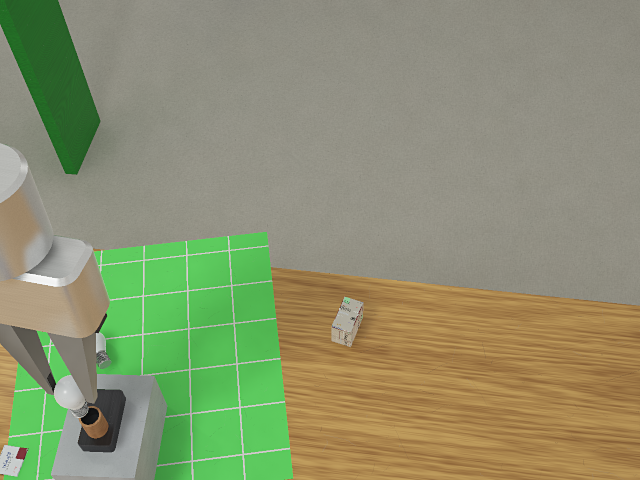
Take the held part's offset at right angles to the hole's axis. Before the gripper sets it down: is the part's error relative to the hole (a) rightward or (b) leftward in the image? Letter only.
b

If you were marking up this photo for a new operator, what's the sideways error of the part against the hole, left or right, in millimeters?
Left, 4.7 mm

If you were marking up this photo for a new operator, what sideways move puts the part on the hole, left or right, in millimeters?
Right, 4.7 mm

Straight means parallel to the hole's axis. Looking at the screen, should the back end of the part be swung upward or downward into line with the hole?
downward

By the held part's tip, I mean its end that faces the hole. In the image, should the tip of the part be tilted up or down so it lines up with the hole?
up

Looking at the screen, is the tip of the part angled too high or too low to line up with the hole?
Too low
